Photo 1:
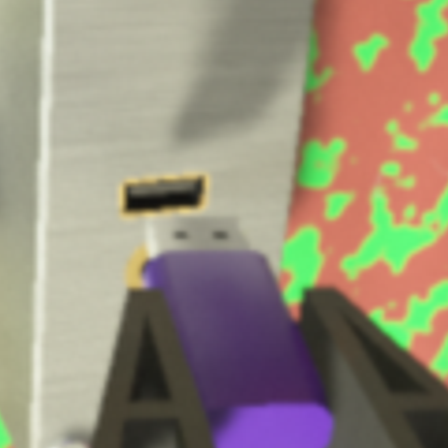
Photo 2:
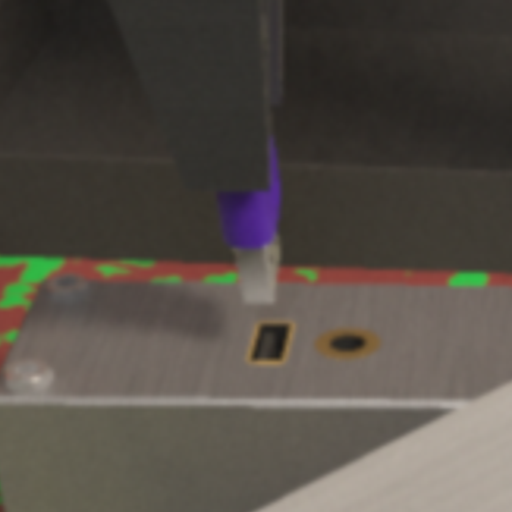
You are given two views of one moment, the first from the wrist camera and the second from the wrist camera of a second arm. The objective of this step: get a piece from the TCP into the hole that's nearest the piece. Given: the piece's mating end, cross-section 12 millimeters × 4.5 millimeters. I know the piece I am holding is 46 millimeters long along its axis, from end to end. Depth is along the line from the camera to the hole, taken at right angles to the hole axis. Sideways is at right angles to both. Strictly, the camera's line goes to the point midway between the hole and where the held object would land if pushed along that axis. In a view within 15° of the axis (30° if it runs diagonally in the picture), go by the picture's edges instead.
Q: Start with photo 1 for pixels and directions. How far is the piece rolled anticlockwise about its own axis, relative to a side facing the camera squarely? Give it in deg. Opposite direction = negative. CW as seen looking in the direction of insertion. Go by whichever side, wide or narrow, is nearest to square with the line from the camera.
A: -21
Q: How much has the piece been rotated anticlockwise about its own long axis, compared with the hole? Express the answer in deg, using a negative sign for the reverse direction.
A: +1
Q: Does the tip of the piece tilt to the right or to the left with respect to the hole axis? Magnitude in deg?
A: 11° right
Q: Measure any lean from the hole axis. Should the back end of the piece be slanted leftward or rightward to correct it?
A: It should be slanted rightward.
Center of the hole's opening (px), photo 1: x=164, y=195
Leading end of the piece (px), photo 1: x=192, y=230
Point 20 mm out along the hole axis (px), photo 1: x=223, y=259
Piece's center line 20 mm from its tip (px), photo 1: x=218, y=306
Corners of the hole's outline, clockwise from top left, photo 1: x=123, y=183, x=206, y=175, x=203, y=207, x=121, y=215
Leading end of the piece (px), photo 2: x=262, y=277
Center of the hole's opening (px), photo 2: x=270, y=342
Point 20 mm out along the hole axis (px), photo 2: x=258, y=226
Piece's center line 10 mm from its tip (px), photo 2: x=254, y=227
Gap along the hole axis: 11.7 mm
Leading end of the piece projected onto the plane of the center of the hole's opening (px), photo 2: x=269, y=344
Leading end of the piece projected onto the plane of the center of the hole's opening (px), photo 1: x=159, y=194
